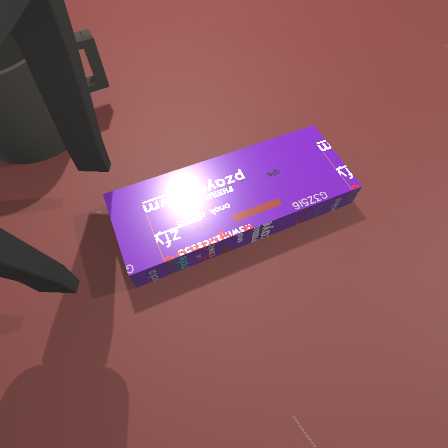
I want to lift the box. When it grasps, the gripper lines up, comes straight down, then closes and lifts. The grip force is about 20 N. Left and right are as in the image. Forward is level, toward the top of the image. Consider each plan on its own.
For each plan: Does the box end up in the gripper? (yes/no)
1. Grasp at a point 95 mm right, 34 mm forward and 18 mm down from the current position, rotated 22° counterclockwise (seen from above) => yes
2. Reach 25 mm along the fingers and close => no
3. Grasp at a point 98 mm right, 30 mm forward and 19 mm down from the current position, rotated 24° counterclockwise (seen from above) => yes
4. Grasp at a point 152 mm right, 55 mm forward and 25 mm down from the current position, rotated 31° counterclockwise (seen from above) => yes
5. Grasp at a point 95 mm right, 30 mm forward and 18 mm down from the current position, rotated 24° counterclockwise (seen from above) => yes
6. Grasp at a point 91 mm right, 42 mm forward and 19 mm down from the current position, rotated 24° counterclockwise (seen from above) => no
